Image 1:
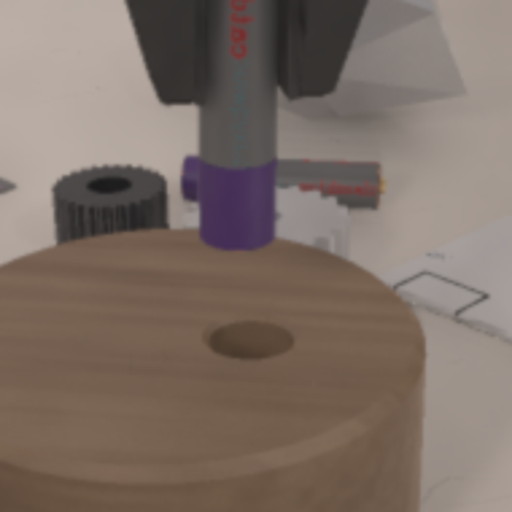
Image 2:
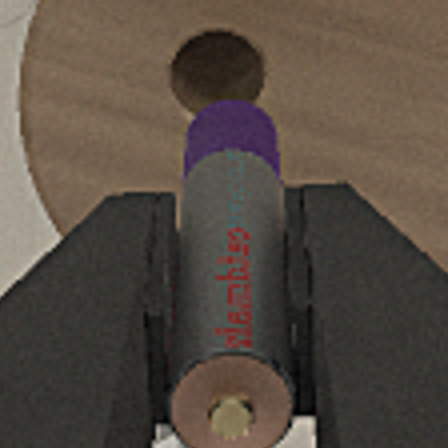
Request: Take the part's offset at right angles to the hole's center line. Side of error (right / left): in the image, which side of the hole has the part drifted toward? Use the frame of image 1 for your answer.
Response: Left
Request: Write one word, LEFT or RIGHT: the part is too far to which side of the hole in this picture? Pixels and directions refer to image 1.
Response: LEFT
